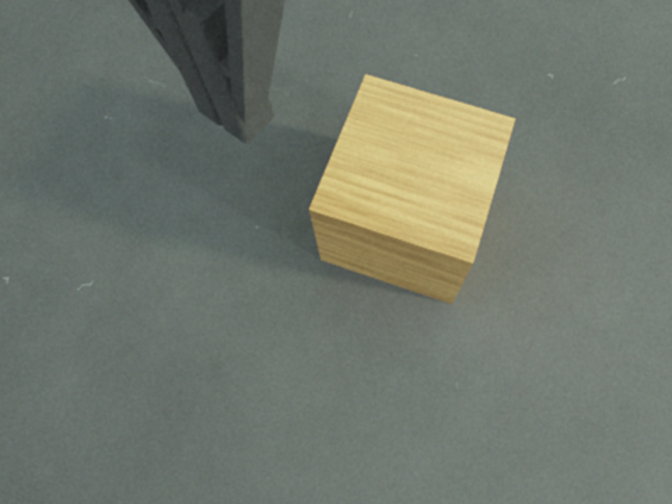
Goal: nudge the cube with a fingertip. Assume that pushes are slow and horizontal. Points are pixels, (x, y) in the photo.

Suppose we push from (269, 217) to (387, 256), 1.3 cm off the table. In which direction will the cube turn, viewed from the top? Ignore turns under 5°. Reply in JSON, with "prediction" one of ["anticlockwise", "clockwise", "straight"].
{"prediction": "anticlockwise"}
